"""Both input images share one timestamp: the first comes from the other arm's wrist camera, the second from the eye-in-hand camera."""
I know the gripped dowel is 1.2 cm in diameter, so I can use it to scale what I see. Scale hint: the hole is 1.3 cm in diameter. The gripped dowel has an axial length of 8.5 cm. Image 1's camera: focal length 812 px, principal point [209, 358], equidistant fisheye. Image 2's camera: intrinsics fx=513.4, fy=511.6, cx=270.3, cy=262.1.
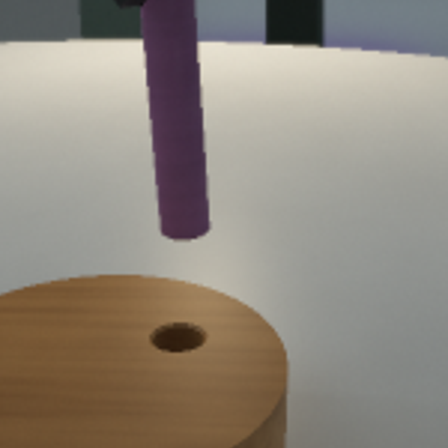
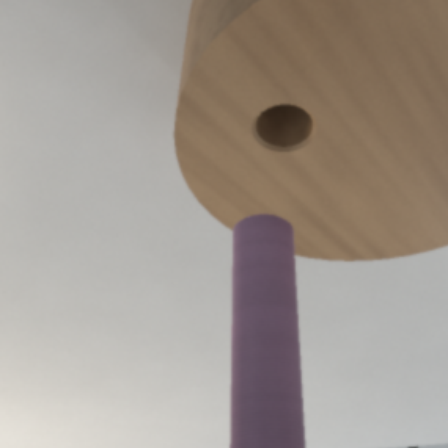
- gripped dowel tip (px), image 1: [185, 231]
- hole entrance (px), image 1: [178, 337]
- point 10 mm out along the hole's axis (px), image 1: [176, 302]
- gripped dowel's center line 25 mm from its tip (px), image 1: [177, 131]
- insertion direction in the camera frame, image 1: [0.02, 0.85, 0.53]
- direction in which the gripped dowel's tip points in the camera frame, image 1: [0.06, 0.85, 0.53]
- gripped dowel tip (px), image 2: [263, 229]
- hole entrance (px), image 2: [284, 129]
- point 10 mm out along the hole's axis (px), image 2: [285, 162]
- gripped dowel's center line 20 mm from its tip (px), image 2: [265, 322]
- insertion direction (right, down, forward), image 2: [0.00, -0.86, 0.52]
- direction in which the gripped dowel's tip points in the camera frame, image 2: [-0.03, -0.87, 0.49]
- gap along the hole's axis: 27.2 mm
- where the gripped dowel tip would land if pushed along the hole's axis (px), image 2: [264, 130]
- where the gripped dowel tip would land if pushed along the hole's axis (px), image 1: [189, 329]

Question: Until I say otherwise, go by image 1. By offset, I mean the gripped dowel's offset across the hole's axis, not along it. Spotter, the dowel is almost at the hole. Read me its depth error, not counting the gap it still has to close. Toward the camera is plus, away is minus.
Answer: -3.6 mm

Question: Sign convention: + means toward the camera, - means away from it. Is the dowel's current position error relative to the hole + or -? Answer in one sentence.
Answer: The error is -.

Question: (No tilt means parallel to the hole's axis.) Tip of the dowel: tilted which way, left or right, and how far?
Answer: 2° to the right

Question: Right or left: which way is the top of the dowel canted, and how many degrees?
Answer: Left, 2 degrees

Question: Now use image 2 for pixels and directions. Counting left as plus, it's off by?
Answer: 4.6 mm
